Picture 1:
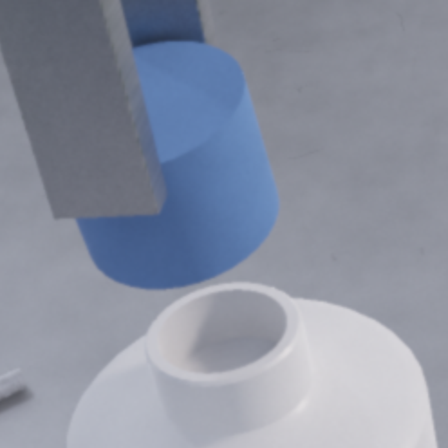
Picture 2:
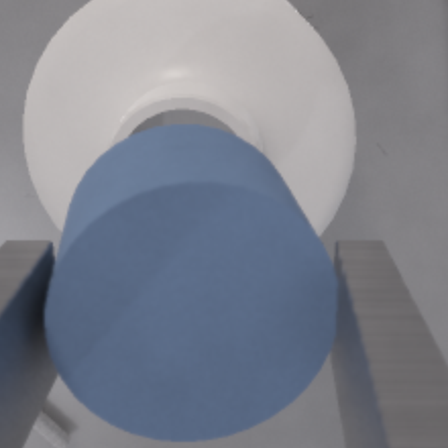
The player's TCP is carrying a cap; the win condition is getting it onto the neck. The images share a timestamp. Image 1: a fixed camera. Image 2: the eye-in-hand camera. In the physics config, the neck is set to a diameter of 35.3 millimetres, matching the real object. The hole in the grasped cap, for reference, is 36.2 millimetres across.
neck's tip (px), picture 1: (222,329)
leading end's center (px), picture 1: (182,220)
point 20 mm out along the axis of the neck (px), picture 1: (203,255)
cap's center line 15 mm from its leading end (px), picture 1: (163,165)
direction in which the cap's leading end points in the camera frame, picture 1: [0.27, 0.76, 0.59]
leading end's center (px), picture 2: (183,234)
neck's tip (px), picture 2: (184,174)
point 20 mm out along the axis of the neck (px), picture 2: (176,205)
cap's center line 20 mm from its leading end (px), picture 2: (191,285)
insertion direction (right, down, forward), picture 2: [-0.03, -0.34, 0.94]
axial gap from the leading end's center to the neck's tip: 30.7 mm
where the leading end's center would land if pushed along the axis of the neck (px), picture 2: (193,181)
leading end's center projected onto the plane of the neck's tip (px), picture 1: (212,335)
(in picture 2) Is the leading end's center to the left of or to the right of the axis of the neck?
right
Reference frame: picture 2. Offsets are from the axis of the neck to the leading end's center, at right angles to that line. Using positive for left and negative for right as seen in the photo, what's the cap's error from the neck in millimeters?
-2.3 mm
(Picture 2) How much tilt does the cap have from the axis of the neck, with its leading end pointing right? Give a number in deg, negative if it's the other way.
-8
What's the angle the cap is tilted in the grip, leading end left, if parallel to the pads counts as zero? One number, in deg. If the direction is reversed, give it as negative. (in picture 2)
10
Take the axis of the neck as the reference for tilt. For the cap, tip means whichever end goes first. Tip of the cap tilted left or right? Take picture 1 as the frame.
Right
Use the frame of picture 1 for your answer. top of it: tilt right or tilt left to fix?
right
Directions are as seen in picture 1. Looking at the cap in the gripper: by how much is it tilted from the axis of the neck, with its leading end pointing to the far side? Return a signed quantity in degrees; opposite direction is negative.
7
